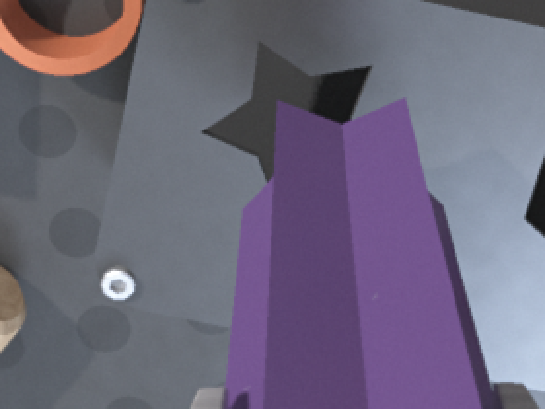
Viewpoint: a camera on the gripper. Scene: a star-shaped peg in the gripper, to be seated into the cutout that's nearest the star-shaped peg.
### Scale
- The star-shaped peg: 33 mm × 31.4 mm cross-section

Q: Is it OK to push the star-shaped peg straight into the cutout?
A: Not yet. Turn the star-shaped peg 14° clockwise, as seen from its back end. Shift the star-shaped peg 7 mm left and 1 mm closer to the camera. Then slide it straight in.
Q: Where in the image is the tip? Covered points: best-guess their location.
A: (342, 174)
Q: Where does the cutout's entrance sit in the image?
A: (297, 125)
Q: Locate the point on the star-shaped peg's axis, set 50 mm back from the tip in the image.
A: (360, 387)
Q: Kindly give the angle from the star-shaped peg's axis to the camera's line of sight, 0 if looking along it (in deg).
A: 29°
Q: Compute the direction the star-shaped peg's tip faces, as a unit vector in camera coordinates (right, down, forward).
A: [0.01, -0.27, 0.96]
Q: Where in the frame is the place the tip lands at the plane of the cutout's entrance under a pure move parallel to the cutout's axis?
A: (338, 129)
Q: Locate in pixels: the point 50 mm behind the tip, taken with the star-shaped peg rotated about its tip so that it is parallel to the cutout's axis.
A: (360, 387)
